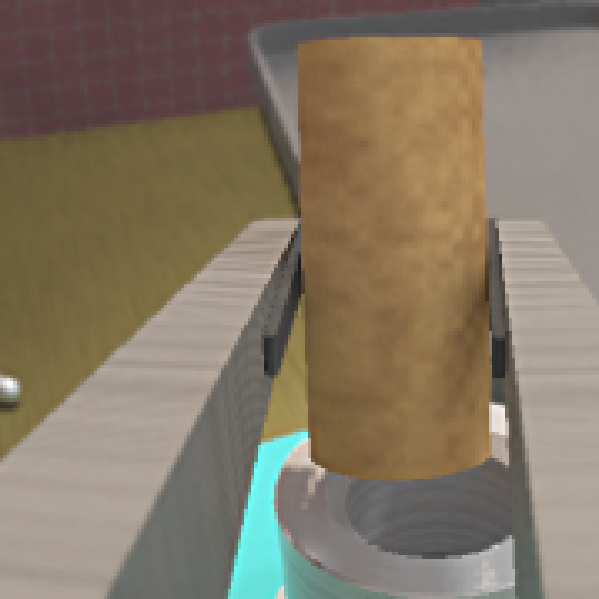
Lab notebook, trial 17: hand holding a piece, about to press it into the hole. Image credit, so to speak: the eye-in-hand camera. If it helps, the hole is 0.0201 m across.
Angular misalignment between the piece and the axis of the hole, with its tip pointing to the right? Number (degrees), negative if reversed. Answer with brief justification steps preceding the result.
Tip at (400,452)
30 mm back along its center line: (392,172)
If it were straight, that would be at (391,196)
The difference has a component of 0.7 px to the left
At about 10.1 px/mm, that's 0.7 / 10.1 = 0.1 mm
Its rear end leans asin(0.1 / 30) = 0° that way
=> 0

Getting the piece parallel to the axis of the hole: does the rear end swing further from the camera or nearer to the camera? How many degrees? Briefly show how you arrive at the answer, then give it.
If it were straight, the piece would be seen about 53° from end-on
It's seen about 73° from end-on
Its rear end leans 73 - 53 = 20° further from the camera, so its tip points nearer to the camera
=> nearer, 20 degrees

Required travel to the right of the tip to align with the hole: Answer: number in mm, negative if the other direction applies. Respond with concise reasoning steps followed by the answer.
Tip at (400,452), hole at (435,485)
Gap along the axis ≈ 4.6 mm
Pushed straight in, it lands at (401,485)
Its miss has a component of 34.1 px to the left
Scale that way ≈ 9.28 px/mm
Offset = 34.1 / 9.28 = 3.7 mm
=> +3.7
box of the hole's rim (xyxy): [343, 432, 528, 545]
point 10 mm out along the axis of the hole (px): (434,411)
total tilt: 20 degrees
